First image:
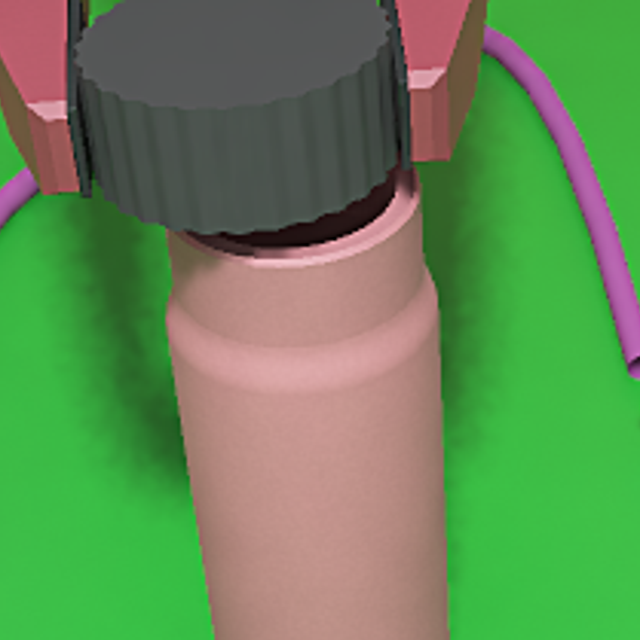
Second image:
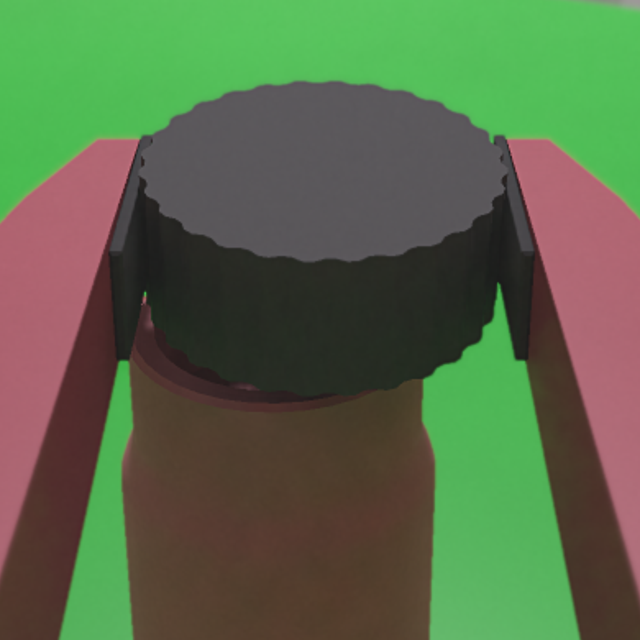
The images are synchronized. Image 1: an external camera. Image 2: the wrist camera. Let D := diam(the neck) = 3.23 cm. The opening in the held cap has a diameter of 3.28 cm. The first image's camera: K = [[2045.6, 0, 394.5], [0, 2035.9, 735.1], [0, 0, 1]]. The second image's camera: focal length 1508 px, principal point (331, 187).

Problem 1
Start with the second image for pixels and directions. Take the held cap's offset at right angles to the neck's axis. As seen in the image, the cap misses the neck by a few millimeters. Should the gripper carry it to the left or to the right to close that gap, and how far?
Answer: To the left, 4.9 mm
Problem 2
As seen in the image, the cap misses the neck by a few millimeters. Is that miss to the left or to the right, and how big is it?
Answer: To the right, 4.9 mm
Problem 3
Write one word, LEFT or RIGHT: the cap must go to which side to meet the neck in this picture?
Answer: LEFT
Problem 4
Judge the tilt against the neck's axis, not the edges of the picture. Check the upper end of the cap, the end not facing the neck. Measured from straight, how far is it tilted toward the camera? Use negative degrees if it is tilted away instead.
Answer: 4.6°
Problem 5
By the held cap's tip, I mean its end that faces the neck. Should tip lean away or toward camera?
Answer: toward
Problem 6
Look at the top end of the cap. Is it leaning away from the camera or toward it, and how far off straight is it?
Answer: Toward the camera, 4.6 degrees
